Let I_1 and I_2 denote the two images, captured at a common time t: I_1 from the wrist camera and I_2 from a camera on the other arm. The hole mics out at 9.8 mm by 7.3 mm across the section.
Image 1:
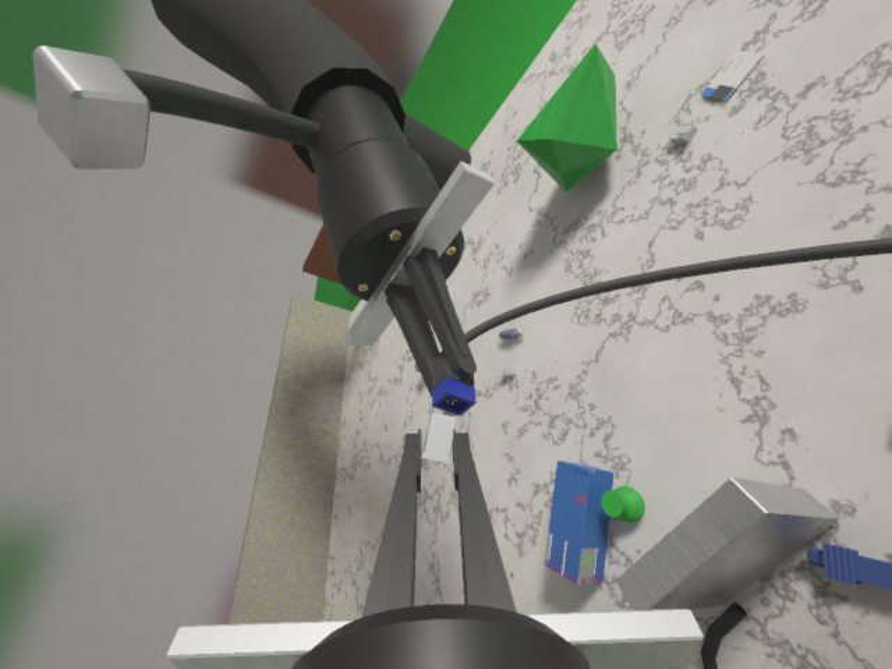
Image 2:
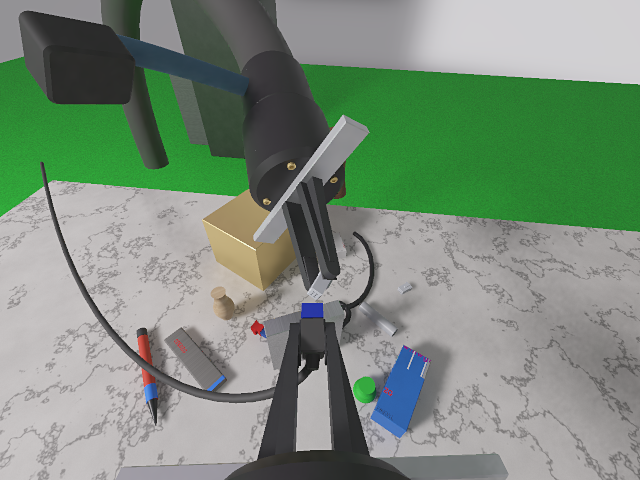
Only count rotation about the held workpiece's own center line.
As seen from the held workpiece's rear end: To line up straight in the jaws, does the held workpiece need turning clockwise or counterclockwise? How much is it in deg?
9° counterclockwise
